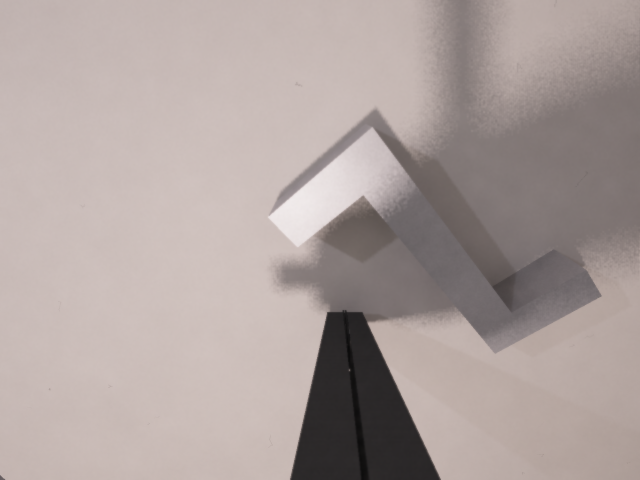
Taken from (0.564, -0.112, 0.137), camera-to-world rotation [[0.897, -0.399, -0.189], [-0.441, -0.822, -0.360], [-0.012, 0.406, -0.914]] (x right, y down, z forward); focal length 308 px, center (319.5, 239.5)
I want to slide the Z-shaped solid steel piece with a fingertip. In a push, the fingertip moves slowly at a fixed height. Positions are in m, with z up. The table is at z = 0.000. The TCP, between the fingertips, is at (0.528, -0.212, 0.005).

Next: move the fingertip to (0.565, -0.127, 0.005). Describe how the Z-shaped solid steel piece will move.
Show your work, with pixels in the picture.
The push goes from (344, 320) to (342, 137).
In the picture, it goes mostly up.
The center of mass is at (435, 248). Projected to the push's height, it's at (431, 243).
The push's line passes left of the center of mass.
Pushing up, left of the center of mass, turns it clockwise.
Answer: It slides, and turns clockwise by about 25° (seen from above).

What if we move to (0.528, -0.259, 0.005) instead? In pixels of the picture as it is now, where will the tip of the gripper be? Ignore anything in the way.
(377, 379)

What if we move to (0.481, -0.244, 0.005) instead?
(294, 387)

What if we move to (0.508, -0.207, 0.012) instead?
(306, 335)

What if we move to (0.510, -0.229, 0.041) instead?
(329, 413)
